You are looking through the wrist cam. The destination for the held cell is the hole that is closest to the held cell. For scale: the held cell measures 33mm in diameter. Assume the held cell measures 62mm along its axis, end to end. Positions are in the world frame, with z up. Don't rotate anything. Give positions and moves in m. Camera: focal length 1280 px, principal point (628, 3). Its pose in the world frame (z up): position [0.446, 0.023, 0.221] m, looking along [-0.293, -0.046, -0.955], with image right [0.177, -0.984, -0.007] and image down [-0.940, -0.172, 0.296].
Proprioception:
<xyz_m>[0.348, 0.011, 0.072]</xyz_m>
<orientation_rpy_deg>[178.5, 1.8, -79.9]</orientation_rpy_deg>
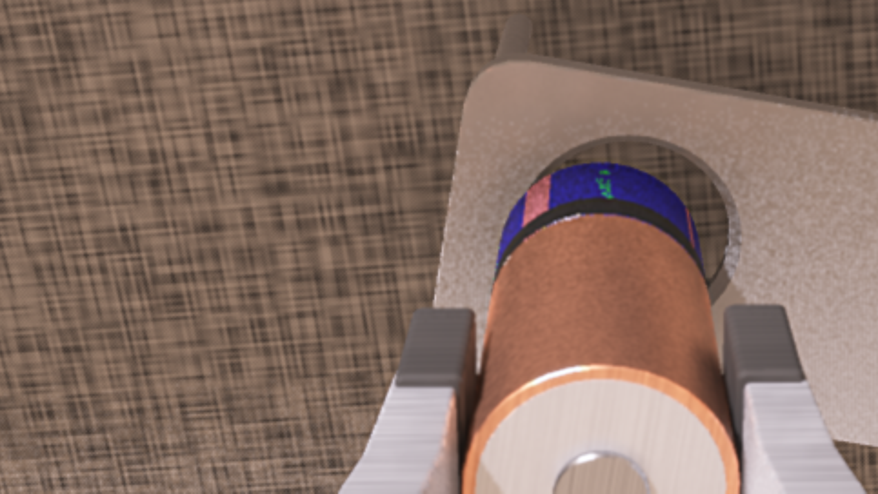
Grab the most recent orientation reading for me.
[178.5, 1.8, -79.9]
